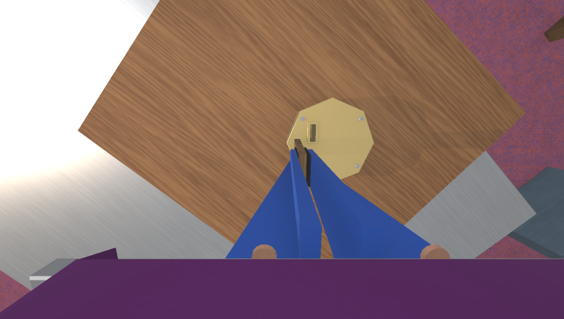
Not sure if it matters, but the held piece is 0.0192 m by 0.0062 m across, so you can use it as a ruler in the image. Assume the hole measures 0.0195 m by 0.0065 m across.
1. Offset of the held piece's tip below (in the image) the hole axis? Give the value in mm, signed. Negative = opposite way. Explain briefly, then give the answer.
Tip at [296, 147], hole at [312, 133]
Gap along the axis ≈ 0.2 mm
Pushed straight in, it lands at [296, 147]
Its miss has a component of 14.1 px toward the bottom of the picture
Scale that way ≈ 0.88 px/mm
Offset = 14.1 / 0.88 = 16.0 mm
Answer: 16.0

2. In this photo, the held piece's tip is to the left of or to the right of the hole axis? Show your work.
Tip at [296, 147], hole at [312, 133]
Gap along the axis ≈ 0.2 mm
Pushed straight in, it lands at [296, 147]
Its miss has a component of 15.6 px to the left
Scale that way ≈ 0.88 px/mm
Offset = 15.6 / 0.88 = 17.7 mm
Answer: Left

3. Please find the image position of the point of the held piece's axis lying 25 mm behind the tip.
[298, 151]

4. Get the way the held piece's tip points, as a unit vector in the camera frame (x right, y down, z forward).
[0.02, -0.21, 0.98]
